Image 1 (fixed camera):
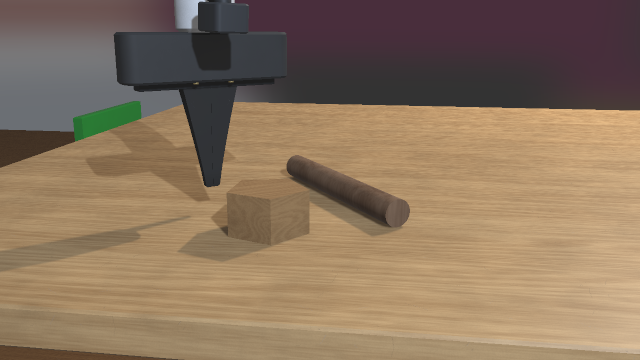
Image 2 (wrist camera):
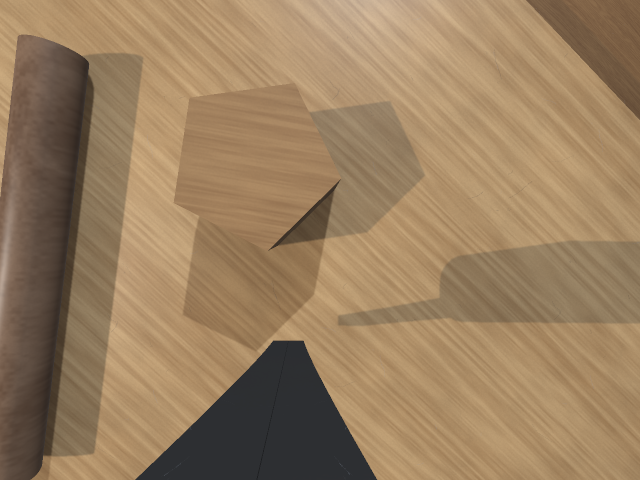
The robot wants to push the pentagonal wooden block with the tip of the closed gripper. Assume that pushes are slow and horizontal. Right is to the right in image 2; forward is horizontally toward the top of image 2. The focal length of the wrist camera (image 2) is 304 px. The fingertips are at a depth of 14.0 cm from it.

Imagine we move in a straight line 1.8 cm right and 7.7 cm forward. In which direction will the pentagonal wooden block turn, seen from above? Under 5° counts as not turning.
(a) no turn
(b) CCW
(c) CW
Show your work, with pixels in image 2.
The push goes from (288, 345) to (326, 176).
In image 2, it goes mostly up.
The center of mass is at (261, 171).
The push's line passes right of the center of mass.
Pushing up, right of the center of mass, turns it counterclockwise.
Answer: b
